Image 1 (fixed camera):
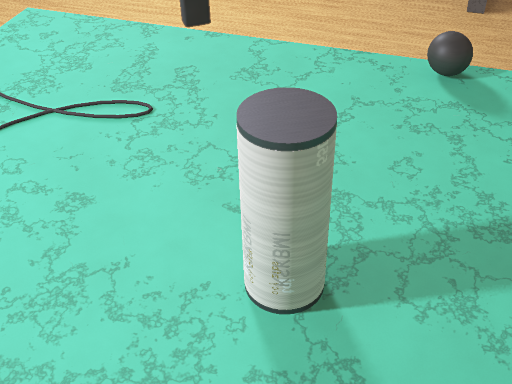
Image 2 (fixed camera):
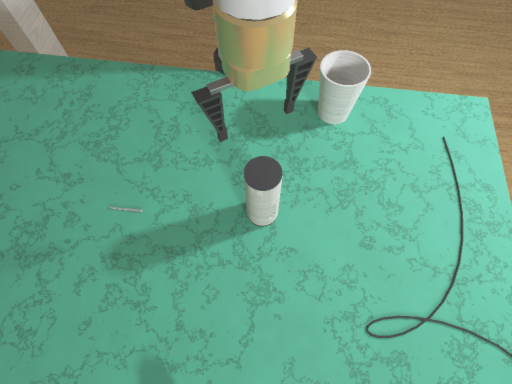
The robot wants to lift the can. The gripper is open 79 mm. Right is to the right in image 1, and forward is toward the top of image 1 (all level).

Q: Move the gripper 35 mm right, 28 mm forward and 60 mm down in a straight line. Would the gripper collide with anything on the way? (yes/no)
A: no
